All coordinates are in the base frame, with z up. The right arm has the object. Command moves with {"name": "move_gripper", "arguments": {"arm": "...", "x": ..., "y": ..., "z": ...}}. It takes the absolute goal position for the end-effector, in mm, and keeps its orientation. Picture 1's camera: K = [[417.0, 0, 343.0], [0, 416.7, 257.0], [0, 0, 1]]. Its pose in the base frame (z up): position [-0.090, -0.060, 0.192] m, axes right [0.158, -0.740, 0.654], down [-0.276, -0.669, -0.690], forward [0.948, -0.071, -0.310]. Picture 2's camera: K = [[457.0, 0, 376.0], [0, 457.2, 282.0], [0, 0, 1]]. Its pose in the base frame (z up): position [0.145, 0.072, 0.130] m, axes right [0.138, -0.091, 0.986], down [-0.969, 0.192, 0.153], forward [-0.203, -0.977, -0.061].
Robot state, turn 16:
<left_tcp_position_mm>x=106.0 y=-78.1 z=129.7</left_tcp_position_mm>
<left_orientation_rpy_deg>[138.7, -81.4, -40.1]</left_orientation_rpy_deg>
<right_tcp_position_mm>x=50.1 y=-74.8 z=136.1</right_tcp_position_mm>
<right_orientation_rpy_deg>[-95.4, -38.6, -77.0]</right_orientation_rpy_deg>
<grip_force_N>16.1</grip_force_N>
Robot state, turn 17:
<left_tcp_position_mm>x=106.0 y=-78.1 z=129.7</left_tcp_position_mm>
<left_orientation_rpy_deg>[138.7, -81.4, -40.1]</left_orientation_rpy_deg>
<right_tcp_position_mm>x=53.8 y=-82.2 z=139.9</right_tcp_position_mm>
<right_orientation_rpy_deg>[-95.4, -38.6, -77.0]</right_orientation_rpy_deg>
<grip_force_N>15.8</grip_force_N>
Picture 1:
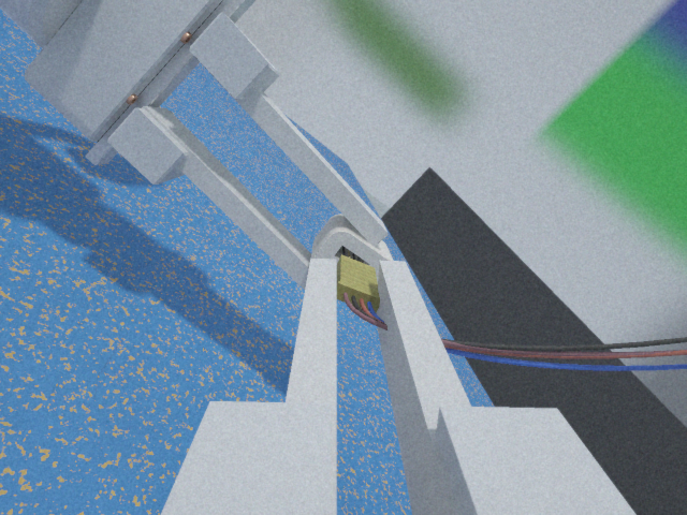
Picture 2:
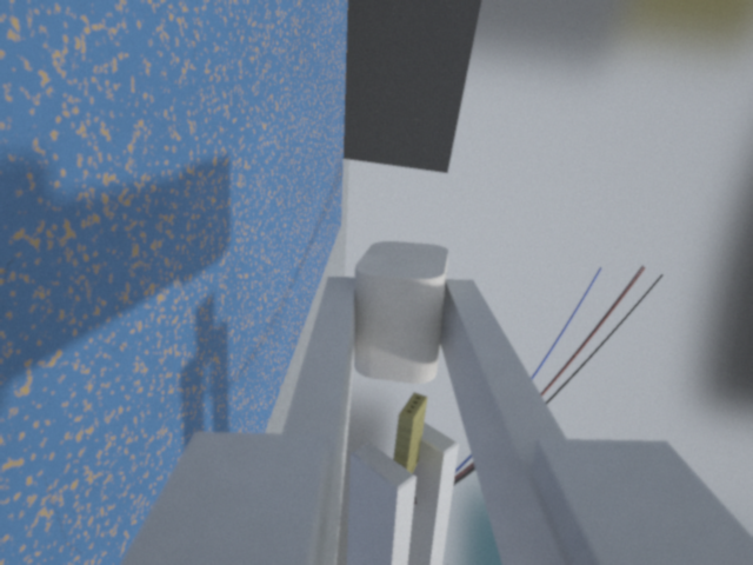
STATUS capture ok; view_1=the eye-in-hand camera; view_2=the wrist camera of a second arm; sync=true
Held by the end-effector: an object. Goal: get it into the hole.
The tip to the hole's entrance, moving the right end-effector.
{"name": "move_gripper", "arguments": {"arm": "right", "x": 70.5, "y": -80.9, "z": 135.7}}
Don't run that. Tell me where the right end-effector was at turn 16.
x=50.1 y=-74.8 z=136.1
